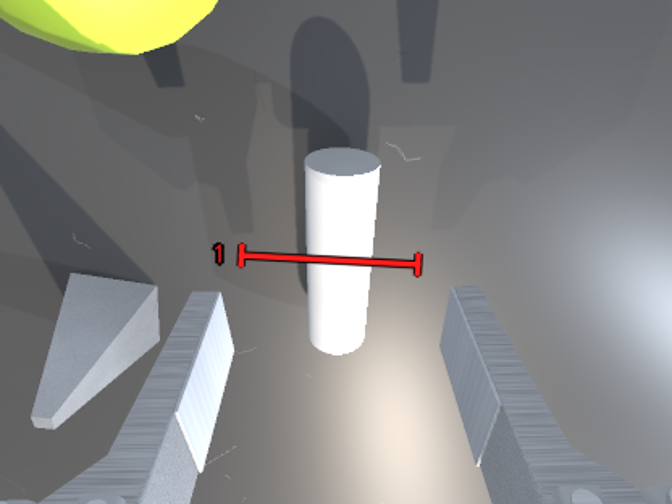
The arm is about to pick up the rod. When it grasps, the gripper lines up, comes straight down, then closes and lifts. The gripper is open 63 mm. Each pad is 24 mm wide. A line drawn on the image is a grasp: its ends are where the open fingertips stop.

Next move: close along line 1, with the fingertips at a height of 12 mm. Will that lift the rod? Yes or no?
Yes
